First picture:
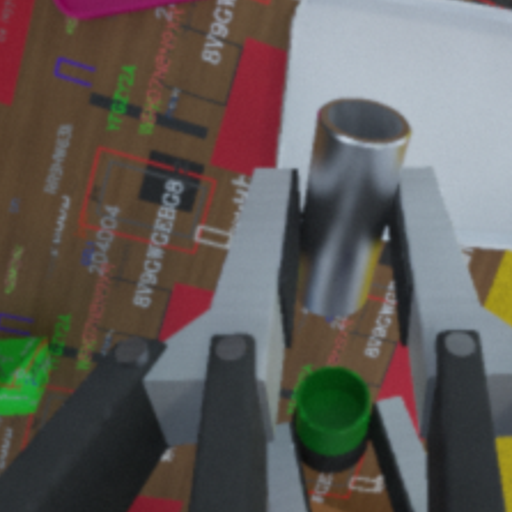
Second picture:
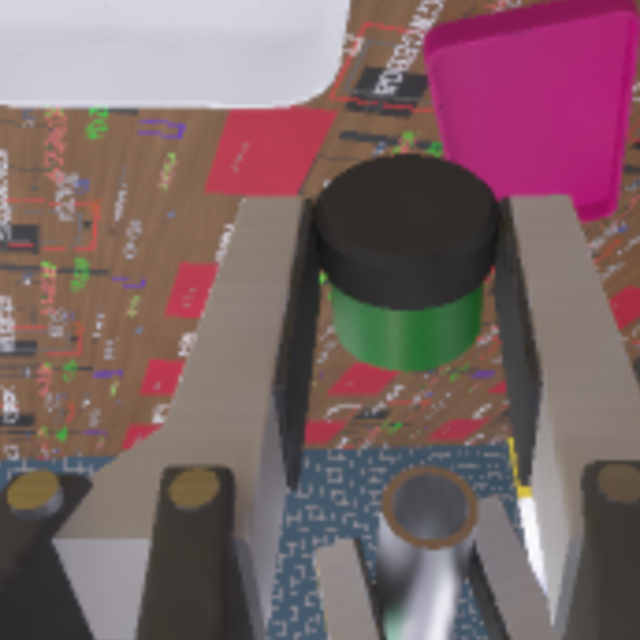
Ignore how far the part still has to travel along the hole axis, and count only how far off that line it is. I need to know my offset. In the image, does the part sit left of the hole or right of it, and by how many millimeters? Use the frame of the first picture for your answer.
Left of it, 4 mm
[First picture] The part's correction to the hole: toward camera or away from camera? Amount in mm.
Away from camera, 2 mm.
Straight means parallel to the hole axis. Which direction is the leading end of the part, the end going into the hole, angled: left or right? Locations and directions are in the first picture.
left
